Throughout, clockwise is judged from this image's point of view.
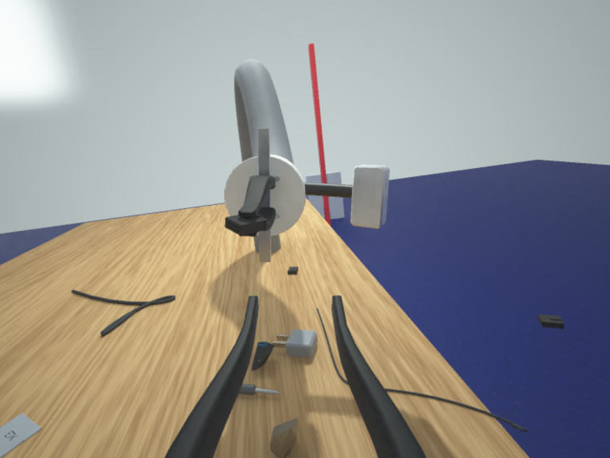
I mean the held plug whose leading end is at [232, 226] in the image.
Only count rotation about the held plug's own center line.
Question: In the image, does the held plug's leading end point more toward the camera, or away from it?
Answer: toward
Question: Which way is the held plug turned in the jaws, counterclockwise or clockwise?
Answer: clockwise
